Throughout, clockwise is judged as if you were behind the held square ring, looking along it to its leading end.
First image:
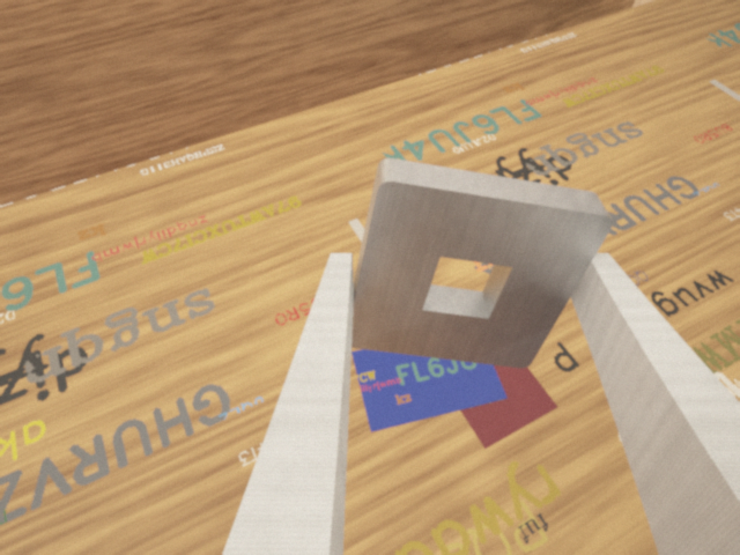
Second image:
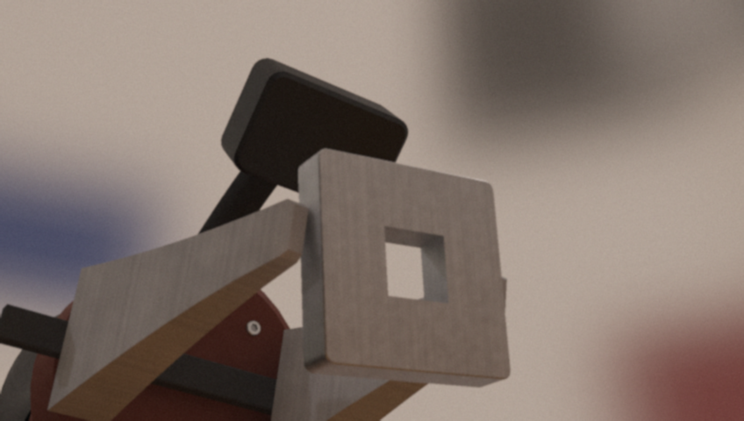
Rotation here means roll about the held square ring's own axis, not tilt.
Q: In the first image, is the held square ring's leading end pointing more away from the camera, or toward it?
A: Away
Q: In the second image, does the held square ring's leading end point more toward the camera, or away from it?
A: Toward
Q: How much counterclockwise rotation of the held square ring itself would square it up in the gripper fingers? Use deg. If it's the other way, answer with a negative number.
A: 10.4
